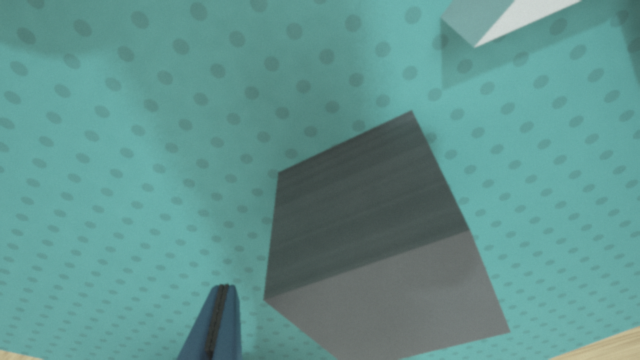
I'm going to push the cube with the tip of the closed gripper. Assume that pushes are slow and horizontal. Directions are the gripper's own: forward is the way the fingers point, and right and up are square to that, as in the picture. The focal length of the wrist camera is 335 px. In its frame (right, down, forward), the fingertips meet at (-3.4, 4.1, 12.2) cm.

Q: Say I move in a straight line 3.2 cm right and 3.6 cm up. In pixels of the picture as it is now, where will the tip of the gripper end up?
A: (311, 221)

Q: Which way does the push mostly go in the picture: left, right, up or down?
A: right

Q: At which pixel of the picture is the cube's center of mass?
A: (381, 243)

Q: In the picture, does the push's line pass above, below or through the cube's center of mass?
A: Above it

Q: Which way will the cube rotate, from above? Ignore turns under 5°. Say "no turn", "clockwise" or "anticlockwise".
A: clockwise

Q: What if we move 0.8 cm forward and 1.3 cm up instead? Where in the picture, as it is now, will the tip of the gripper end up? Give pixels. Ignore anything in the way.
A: (223, 251)
